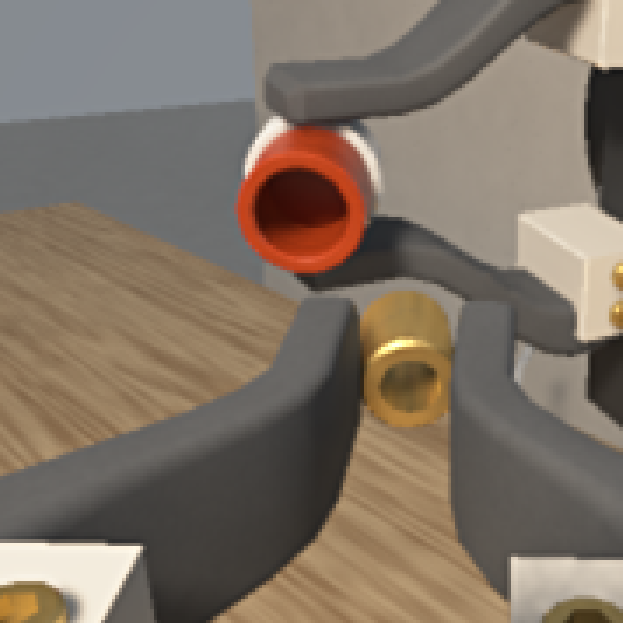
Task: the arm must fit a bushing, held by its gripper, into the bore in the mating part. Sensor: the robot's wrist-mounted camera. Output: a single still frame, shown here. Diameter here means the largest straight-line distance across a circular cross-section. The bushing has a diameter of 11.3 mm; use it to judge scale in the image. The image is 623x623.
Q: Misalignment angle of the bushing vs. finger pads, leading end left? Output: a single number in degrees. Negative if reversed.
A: 9
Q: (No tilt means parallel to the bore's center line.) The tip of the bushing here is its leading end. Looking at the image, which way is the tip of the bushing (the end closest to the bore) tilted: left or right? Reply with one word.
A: left
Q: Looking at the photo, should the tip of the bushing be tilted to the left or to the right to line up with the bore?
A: To the right.
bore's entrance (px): (301, 215)
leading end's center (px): (405, 331)
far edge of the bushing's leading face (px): (395, 370)
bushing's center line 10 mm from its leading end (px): (408, 368)
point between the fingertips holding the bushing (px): (411, 358)
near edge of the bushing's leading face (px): (415, 290)
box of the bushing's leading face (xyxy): [359, 290, 449, 370]
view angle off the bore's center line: 21 degrees
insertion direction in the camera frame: [-0.07, -0.45, 0.89]
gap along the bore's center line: 28 mm
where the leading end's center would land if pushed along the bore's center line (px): (411, 247)
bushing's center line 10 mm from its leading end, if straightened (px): (401, 369)
